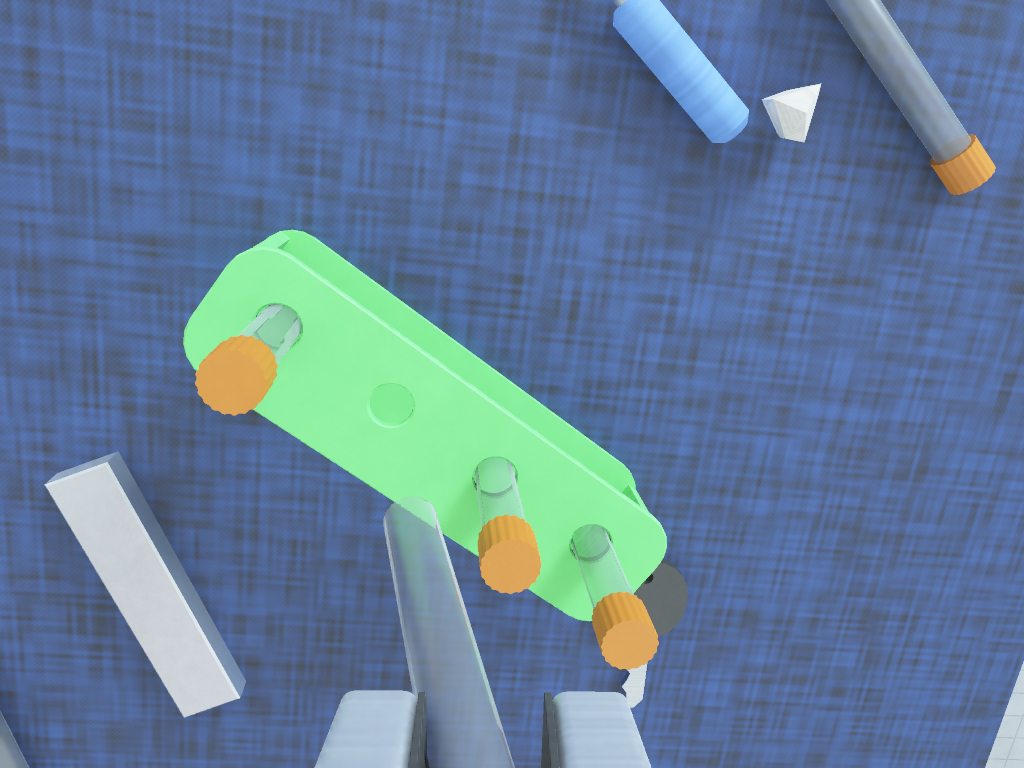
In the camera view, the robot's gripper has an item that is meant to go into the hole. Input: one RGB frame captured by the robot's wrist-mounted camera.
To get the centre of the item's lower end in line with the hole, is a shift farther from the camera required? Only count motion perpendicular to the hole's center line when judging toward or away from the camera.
No
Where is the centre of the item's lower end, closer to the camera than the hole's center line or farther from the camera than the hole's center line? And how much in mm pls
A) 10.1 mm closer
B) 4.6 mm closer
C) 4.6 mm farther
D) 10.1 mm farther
C
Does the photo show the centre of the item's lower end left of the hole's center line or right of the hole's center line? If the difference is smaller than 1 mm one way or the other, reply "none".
Right
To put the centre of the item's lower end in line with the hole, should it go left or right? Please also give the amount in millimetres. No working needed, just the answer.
Left, 6.1 mm
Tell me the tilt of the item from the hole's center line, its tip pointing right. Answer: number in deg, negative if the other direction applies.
-9
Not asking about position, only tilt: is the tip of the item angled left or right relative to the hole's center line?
Left
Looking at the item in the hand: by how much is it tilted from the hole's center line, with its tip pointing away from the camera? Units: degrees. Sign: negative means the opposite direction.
-1
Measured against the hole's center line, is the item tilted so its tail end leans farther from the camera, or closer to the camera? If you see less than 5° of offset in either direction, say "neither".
neither
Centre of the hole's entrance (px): x=391, y=405
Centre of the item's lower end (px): x=409, y=518
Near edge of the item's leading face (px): x=412, y=496
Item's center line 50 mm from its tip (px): x=460, y=726
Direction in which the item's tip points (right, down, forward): [-0.24, -0.33, 0.92]
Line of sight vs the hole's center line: 19°
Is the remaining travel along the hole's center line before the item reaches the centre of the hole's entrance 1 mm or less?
No
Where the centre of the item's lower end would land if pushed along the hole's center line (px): x=415, y=427
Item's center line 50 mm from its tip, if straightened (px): x=395, y=720
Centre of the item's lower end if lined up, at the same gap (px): x=376, y=490
